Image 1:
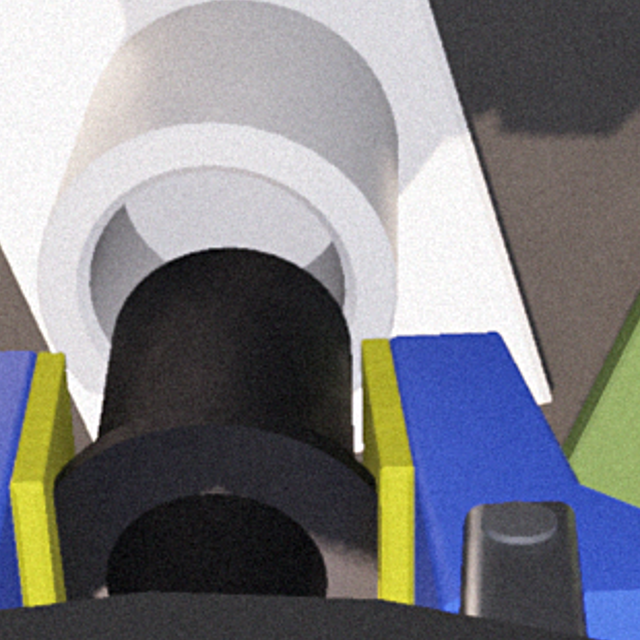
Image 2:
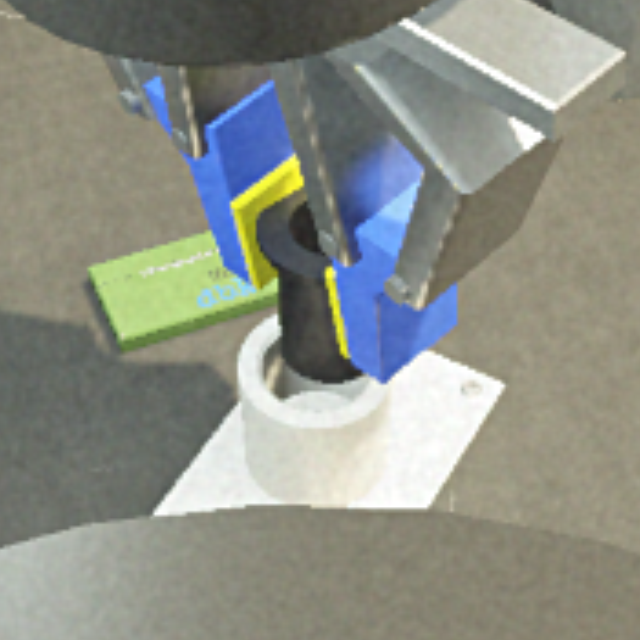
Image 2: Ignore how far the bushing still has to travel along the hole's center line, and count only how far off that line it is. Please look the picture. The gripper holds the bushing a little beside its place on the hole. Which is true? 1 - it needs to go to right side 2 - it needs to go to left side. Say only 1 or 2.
2
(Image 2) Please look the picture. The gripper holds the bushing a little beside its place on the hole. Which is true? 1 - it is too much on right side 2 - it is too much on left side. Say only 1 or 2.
1
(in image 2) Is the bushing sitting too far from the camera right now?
Yes
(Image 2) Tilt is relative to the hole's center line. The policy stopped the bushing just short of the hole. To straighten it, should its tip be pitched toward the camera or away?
Its tip should be pitched away from the camera.
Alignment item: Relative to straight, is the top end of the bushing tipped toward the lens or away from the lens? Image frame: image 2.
The top end is tipped 3° away from the lens.
